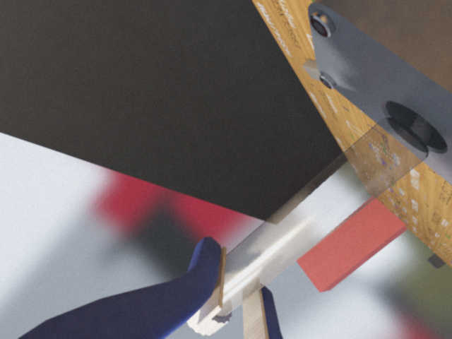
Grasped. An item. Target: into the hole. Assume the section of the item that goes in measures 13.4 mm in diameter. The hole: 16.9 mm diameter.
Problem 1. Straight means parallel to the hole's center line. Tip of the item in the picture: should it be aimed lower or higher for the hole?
higher
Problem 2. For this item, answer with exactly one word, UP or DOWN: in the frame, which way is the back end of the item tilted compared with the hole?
UP
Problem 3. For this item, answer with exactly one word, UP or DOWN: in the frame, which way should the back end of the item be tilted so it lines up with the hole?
DOWN
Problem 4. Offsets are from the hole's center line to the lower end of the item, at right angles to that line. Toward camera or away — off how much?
1 mm toward the camera.
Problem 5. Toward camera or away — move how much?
1 mm away from the camera.
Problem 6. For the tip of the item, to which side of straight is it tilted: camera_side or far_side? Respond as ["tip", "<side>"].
["tip", "camera_side"]
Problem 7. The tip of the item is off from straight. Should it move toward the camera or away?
away
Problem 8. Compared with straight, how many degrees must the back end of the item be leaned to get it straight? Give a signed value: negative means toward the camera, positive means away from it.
-3°
